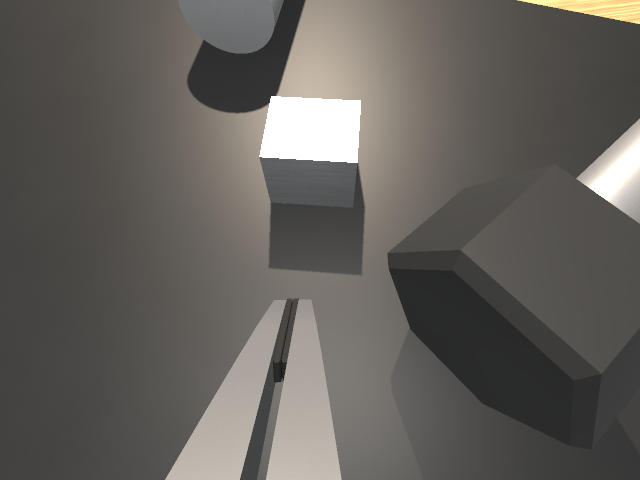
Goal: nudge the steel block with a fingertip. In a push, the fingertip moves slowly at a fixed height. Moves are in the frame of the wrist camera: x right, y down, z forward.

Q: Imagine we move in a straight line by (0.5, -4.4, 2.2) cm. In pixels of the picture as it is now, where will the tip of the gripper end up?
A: (310, 167)

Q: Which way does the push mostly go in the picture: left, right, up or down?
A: up

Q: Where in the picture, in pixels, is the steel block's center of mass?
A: (313, 154)

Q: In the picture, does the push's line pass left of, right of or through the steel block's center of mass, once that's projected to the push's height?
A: Through it

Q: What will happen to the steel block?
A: It slides along with almost no turn.

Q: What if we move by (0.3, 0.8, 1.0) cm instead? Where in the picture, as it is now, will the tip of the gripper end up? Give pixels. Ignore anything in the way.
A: (306, 328)

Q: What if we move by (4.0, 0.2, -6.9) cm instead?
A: (601, 418)

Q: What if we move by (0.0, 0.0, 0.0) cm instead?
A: (292, 306)

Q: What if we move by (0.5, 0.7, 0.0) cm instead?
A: (311, 331)

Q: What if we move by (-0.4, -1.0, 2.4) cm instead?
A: (285, 266)
